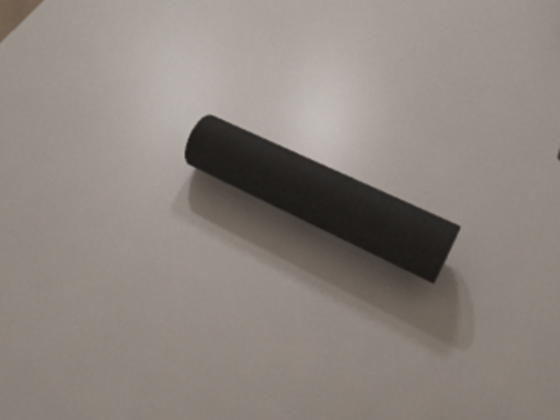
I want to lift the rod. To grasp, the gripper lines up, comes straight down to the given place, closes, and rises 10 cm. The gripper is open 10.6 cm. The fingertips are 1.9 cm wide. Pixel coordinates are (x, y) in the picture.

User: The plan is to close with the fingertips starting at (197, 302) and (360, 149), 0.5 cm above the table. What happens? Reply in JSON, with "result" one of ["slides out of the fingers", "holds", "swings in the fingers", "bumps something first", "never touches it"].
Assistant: {"result": "holds"}
